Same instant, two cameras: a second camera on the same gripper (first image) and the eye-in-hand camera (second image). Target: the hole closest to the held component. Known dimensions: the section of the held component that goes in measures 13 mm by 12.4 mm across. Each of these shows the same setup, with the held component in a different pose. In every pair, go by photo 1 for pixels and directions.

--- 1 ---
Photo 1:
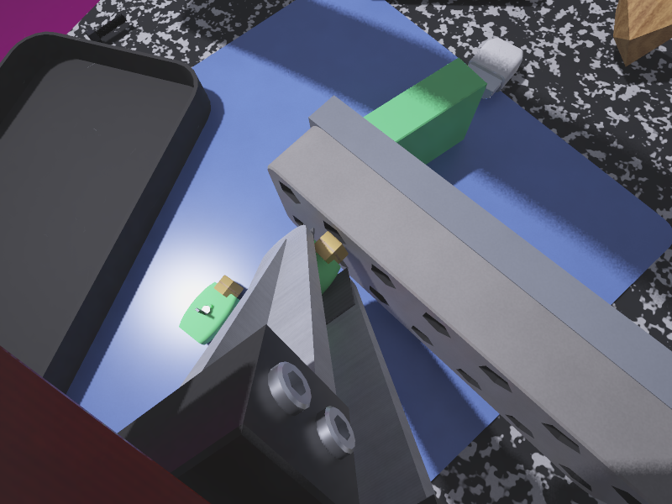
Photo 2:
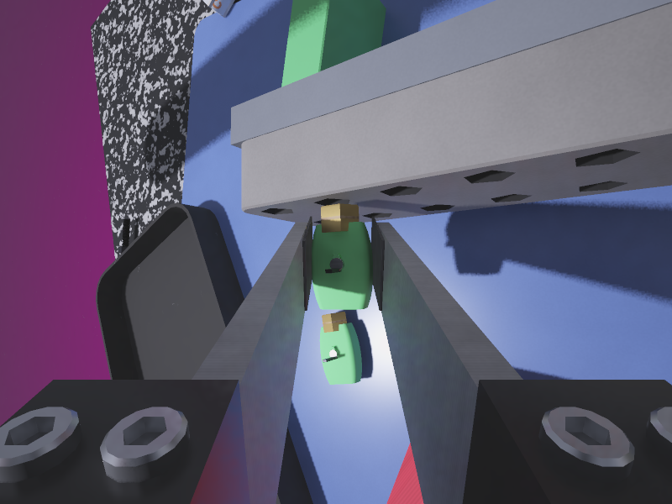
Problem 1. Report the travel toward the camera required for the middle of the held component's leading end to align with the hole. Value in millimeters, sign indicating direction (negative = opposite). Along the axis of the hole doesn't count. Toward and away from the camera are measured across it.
-3
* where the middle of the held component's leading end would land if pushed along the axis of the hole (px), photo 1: (341, 237)
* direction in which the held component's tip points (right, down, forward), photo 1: [0.71, -0.70, 0.12]

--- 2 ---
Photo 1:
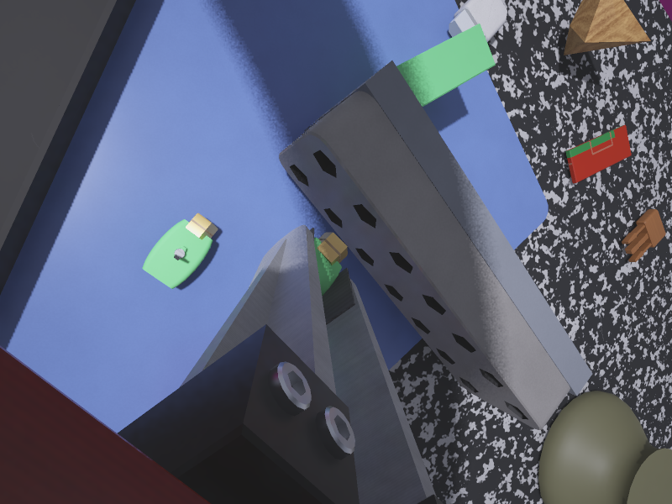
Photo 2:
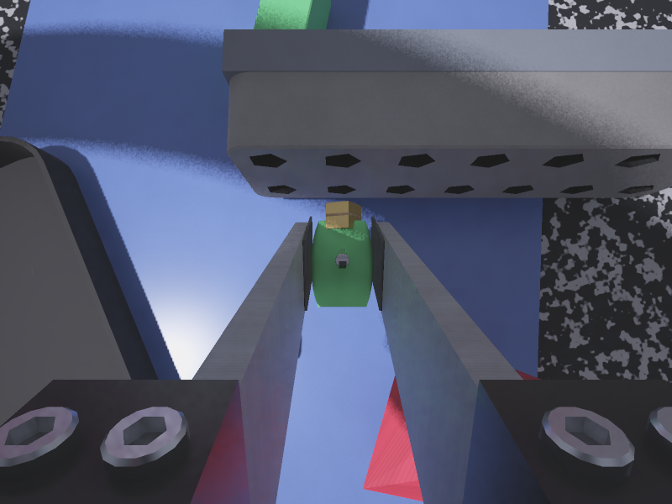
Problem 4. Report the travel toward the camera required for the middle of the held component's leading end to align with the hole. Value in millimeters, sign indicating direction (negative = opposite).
0
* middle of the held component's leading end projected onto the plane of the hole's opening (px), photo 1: (365, 215)
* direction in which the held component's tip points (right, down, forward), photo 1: [0.69, -0.68, 0.25]
